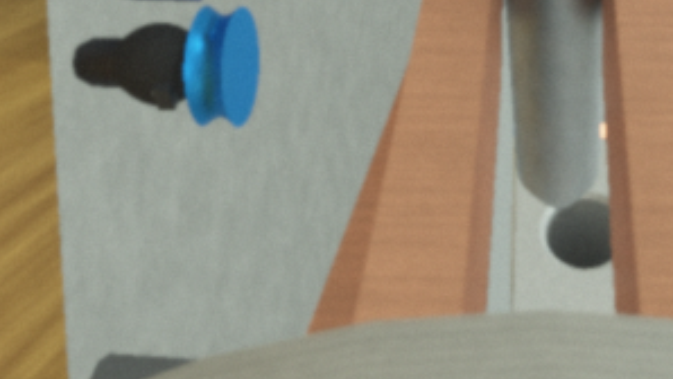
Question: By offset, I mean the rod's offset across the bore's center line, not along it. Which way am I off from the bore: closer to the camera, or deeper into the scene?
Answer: Closer to the camera.

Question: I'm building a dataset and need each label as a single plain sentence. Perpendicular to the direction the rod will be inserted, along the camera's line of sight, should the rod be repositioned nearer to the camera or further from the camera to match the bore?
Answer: It should be repositioned further from the camera.

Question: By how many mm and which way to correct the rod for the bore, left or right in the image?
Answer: 3.2 mm right

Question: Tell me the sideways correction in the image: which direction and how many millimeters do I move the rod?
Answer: Right, 3.2 mm

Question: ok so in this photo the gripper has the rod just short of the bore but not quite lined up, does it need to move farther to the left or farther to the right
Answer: farther to the right
